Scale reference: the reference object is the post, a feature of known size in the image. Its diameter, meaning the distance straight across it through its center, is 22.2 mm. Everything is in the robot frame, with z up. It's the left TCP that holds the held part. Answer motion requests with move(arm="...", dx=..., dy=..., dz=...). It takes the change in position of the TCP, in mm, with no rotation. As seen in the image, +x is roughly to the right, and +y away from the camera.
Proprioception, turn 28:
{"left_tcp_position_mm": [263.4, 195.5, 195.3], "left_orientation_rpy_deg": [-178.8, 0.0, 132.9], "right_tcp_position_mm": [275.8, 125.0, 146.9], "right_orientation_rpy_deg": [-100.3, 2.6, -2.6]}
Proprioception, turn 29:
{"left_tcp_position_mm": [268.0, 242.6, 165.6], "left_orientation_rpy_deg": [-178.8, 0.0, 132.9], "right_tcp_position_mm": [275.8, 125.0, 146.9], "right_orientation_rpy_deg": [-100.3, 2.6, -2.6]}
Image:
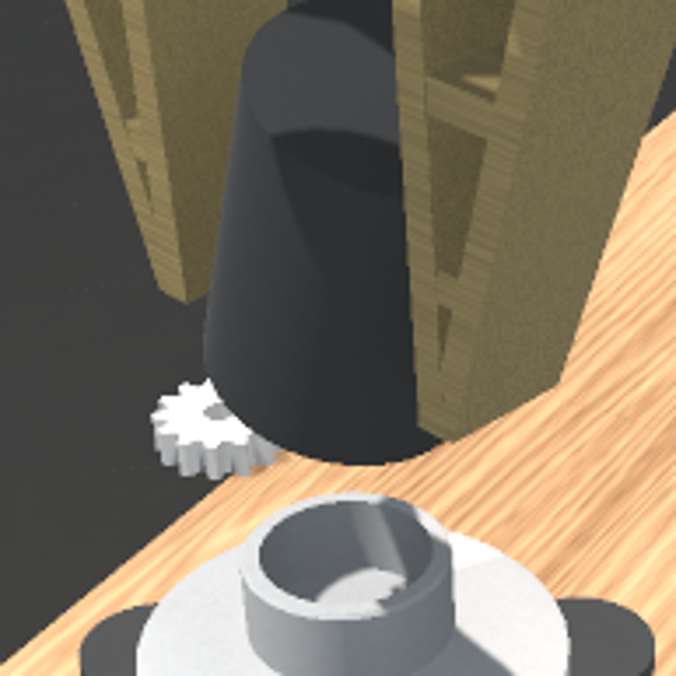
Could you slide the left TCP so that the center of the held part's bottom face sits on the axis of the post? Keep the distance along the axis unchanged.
move(arm="left", dx=-0.7, dy=0.5, dz=0.0)
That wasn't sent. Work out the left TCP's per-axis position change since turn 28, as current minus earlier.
[4.6, 47.1, -29.7]
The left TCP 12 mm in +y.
move(arm="left", dx=0.0, dy=12.0, dz=0.0)
